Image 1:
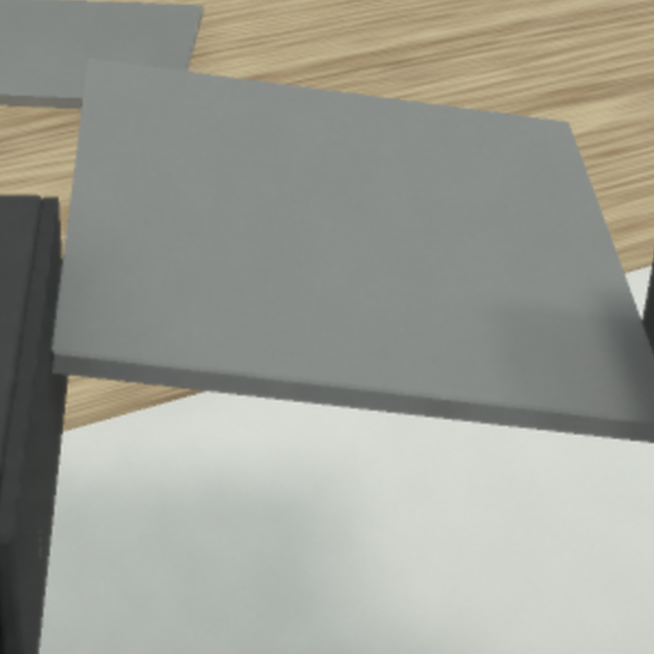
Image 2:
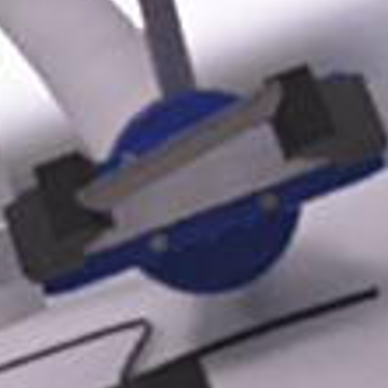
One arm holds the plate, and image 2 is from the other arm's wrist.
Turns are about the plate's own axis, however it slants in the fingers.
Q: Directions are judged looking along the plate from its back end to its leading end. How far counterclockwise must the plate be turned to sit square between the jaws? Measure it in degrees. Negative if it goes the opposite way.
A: 8.7
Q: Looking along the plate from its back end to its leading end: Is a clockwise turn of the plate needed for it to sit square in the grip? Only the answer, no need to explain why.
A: no
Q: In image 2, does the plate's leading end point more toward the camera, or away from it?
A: toward
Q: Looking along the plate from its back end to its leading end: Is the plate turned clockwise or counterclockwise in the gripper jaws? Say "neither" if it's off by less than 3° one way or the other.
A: clockwise
